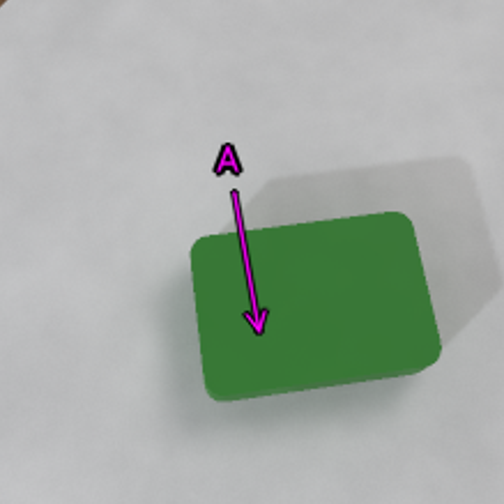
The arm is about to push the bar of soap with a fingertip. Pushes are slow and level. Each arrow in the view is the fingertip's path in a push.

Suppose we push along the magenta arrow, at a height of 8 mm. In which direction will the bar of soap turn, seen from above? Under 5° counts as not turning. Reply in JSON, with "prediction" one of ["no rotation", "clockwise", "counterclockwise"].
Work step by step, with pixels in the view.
The push goes from [234, 192] to [259, 330].
In the view, it goes mostly down.
The center of mass is at [309, 305].
The push's line passes left of the center of mass.
Pushing down, left of the center of mass, turns it counterclockwise.
Answer: {"prediction": "counterclockwise"}
